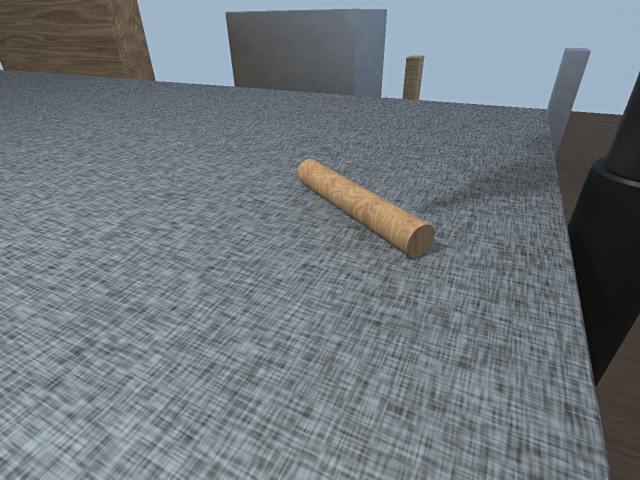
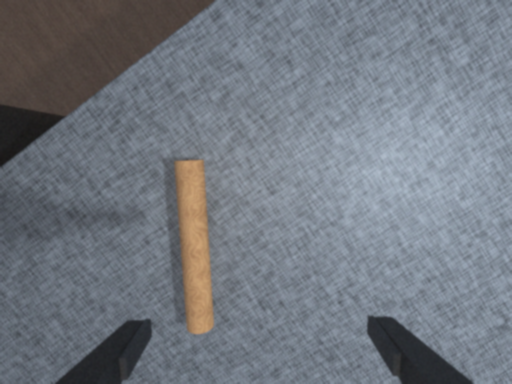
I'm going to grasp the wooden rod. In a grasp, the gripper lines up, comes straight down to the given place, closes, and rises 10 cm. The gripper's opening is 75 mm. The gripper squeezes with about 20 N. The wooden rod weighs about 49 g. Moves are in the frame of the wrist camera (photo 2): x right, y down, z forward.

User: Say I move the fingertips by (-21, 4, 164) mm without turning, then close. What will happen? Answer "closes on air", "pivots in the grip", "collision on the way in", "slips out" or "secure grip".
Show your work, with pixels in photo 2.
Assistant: Open fingertips: (193, 247) and (275, 246)
Their height above the table: 13 mm
Way in: a finger hits the wooden rod at (190, 248).
Answer: collision on the way in
